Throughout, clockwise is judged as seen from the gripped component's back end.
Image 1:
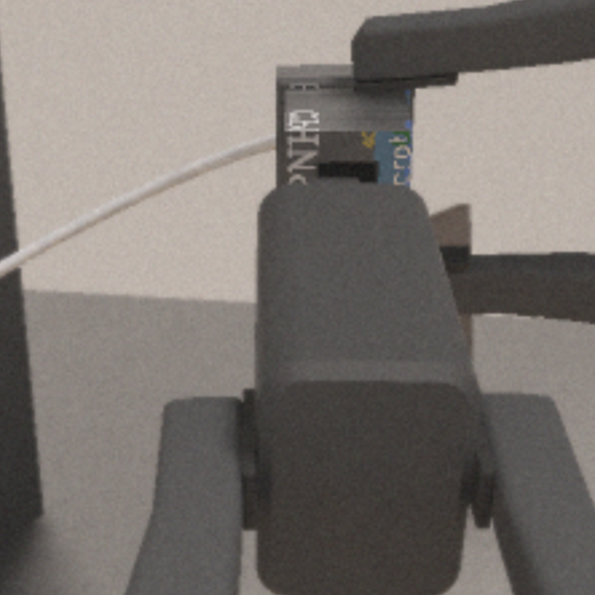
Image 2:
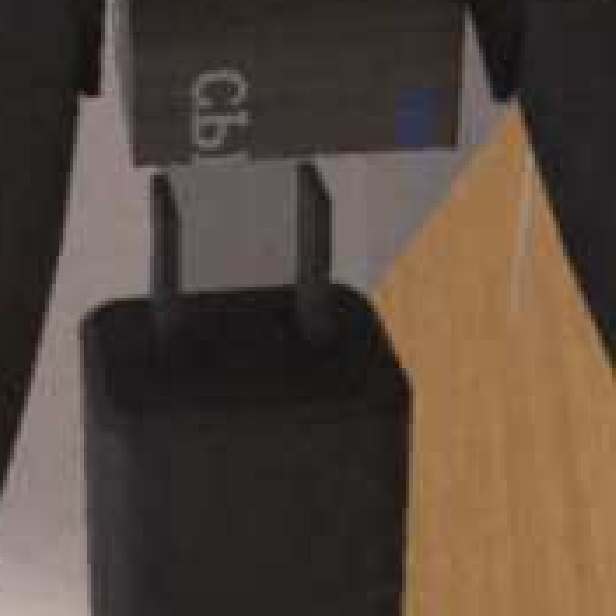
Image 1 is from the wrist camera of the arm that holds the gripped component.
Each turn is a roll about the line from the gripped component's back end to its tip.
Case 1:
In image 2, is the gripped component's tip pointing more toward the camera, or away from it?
Toward
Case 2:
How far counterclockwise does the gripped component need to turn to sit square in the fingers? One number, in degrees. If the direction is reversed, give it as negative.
1.8
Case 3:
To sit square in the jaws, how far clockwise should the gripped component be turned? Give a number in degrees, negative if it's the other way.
-1.8
